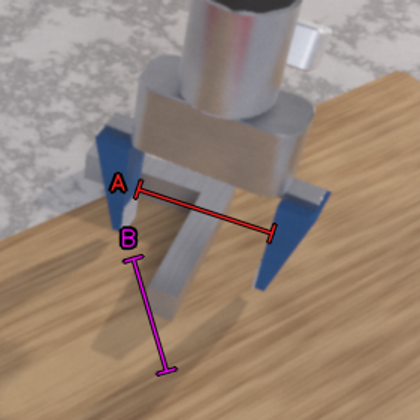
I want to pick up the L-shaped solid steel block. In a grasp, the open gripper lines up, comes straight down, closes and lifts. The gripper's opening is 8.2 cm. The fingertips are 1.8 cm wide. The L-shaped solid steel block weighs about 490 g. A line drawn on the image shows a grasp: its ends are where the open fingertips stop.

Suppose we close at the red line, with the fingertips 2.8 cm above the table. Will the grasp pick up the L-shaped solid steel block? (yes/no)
no
